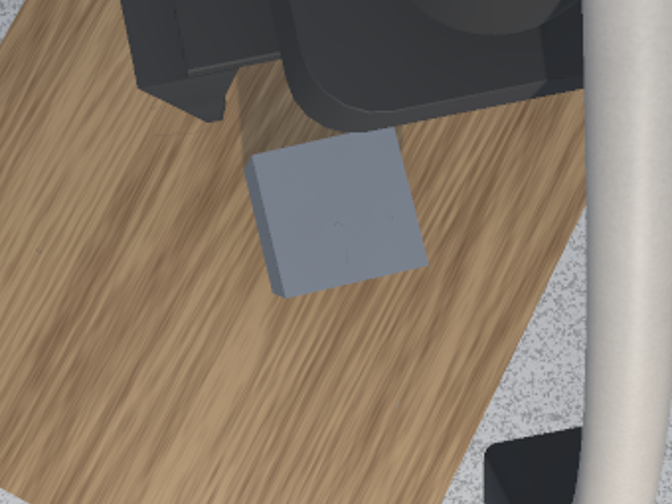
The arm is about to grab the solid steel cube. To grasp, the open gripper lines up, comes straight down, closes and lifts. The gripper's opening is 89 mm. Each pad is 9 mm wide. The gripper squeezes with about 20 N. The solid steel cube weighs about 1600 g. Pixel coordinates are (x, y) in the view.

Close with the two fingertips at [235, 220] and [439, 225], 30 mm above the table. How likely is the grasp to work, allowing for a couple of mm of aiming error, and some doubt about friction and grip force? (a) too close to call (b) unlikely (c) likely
a
